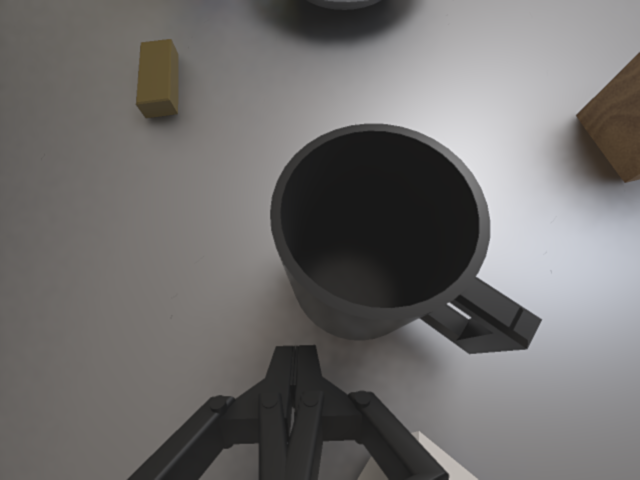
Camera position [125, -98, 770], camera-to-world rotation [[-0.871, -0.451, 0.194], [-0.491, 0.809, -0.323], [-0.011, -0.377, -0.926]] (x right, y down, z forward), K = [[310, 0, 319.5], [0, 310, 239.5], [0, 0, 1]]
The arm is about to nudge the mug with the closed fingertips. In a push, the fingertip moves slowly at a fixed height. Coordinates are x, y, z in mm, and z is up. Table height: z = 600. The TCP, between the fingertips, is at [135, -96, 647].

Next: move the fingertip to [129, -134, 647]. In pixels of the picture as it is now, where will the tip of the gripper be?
[357, 278]

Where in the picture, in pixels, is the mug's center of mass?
[374, 260]

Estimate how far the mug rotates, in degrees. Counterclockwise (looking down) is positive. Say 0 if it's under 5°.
0

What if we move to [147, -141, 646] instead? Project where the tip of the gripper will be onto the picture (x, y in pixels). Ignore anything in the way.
[328, 246]

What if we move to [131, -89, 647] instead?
[296, 380]
